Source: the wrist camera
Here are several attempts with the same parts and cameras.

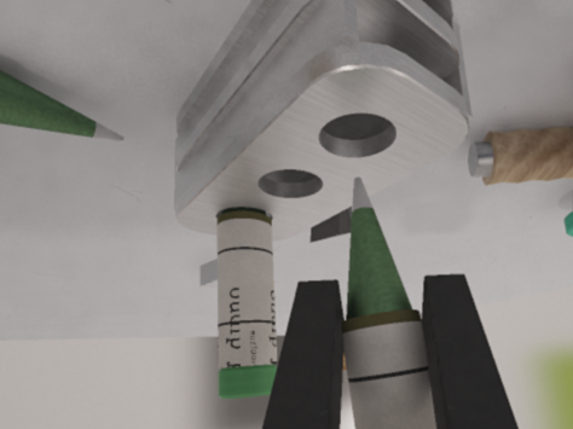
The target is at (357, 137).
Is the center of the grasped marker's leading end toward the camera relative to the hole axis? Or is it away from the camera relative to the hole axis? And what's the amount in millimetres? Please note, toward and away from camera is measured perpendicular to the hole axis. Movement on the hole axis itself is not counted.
2.3 mm away

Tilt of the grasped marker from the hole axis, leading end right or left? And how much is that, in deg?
4° left

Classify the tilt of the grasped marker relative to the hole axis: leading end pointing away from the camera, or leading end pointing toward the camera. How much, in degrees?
0°
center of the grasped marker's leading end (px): (357, 178)

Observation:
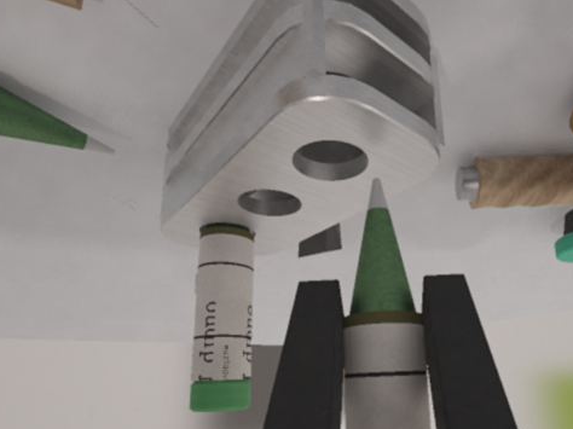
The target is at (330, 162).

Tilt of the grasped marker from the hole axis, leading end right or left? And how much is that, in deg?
0°

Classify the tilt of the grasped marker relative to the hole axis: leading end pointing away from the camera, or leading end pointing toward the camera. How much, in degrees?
0°
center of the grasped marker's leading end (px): (376, 179)

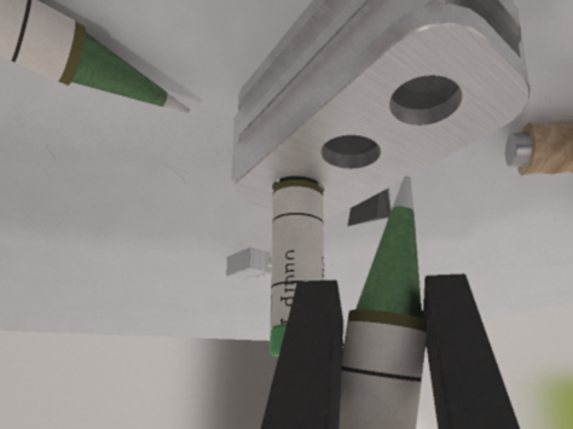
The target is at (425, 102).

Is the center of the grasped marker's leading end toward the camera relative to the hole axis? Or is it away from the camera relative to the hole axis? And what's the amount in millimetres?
2.6 mm toward

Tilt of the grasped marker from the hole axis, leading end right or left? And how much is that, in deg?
11° right

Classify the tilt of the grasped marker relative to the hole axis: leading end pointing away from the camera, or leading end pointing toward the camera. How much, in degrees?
1° toward
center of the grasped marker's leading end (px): (407, 177)

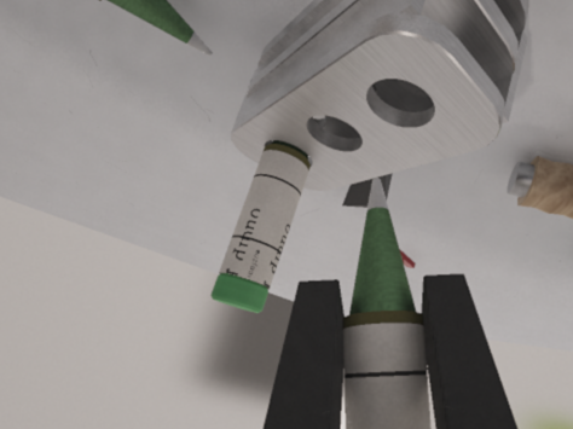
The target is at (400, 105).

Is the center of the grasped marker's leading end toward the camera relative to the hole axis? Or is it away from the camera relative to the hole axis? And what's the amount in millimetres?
3.5 mm toward

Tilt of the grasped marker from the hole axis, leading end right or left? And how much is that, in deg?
17° left

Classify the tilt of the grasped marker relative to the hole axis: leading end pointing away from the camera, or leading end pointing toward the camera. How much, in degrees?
4° away
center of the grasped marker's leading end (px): (376, 179)
